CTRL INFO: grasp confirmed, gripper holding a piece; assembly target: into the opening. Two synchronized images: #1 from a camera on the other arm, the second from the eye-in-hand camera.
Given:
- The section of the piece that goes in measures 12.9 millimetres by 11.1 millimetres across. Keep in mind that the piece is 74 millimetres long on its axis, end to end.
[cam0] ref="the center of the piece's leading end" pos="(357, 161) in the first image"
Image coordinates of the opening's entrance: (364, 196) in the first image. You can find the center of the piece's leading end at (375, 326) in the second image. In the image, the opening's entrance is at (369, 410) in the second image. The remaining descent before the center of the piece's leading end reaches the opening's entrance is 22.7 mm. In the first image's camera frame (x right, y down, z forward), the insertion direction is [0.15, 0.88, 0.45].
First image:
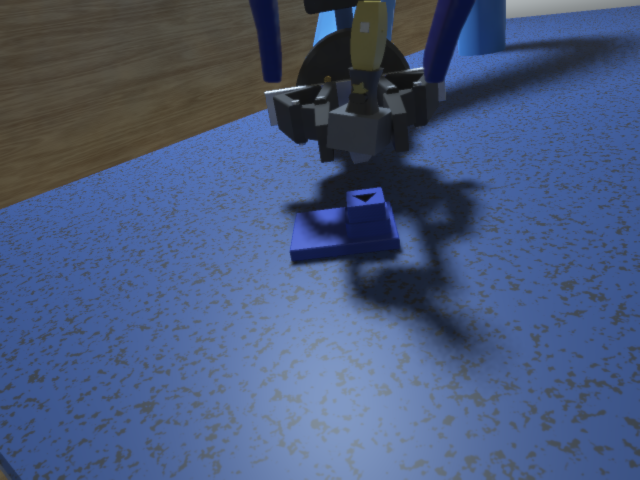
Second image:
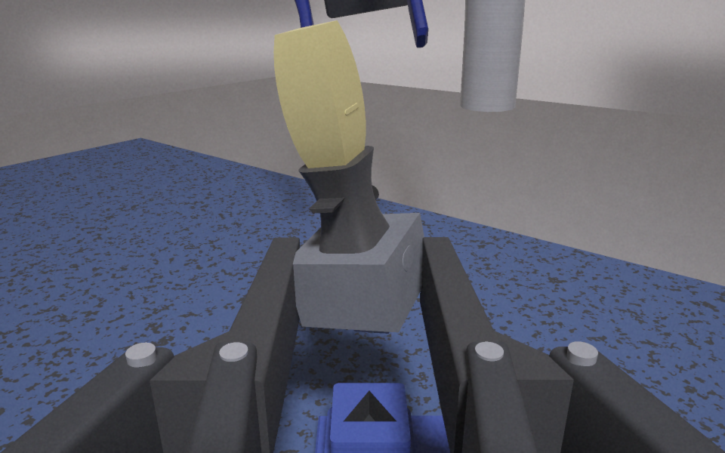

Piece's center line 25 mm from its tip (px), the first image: (362, 112)
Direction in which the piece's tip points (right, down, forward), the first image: [-0.05, 0.89, 0.46]
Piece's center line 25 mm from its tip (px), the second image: (355, 240)
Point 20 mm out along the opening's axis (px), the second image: (369, 347)
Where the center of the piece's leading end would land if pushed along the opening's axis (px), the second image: (374, 396)
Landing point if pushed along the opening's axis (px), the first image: (362, 201)
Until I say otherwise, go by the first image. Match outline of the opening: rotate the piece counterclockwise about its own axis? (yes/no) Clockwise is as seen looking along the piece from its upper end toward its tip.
Yes
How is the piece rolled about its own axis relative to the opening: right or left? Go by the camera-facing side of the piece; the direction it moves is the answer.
Left
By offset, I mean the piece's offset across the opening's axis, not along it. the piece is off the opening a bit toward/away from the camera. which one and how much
toward, 5.5 mm
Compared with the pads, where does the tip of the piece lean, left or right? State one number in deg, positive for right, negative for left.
-11
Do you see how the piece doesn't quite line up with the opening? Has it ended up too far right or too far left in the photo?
It's ended up too far left.
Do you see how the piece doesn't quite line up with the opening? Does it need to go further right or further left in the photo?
It needs to go further right.
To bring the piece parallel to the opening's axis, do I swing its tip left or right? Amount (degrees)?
11° right
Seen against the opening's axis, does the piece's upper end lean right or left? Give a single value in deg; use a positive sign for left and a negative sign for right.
-11
